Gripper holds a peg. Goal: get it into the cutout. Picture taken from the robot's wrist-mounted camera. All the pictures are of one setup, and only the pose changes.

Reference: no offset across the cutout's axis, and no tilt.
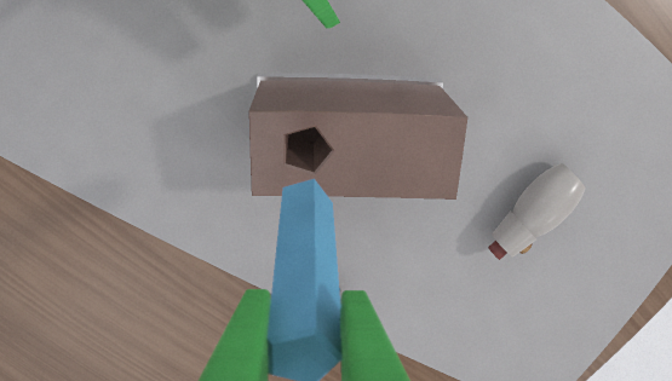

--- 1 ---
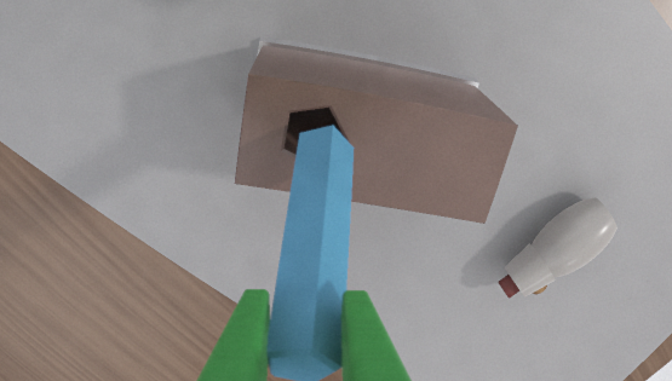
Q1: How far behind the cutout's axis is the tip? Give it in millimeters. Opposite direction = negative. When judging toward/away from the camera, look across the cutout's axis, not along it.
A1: 1.0
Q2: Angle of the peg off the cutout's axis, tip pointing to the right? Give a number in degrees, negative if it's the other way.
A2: 6
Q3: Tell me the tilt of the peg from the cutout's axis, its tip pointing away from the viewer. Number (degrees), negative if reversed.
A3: -19
